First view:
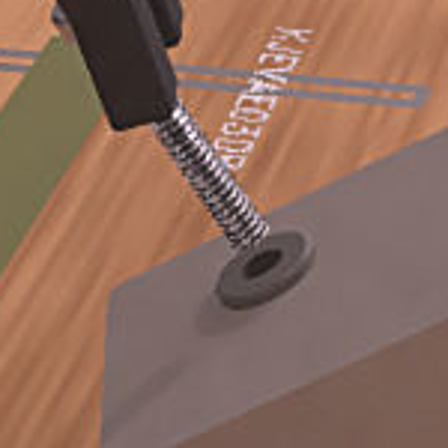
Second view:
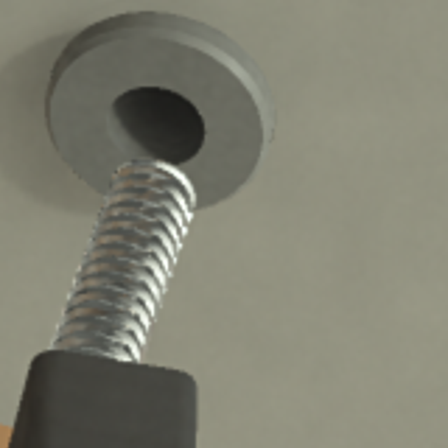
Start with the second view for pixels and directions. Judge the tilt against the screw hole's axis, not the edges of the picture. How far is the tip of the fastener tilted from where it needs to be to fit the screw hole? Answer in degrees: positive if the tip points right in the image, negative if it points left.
+3°
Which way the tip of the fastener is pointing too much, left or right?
It points too much to the right.
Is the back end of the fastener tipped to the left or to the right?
left
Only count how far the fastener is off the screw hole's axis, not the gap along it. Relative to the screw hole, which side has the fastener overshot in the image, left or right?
Right
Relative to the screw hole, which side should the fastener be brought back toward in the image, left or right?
Left
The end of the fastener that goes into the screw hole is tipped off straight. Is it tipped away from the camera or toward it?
toward
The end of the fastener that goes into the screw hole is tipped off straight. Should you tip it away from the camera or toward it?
away
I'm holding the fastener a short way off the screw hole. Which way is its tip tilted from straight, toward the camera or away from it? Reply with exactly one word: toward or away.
toward
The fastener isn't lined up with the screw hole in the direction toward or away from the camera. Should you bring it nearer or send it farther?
Nearer
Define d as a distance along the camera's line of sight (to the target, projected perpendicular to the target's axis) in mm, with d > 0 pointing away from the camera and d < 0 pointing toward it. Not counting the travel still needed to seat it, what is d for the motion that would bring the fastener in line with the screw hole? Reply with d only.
-1.0
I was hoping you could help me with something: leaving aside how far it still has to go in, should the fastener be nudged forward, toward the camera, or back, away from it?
forward
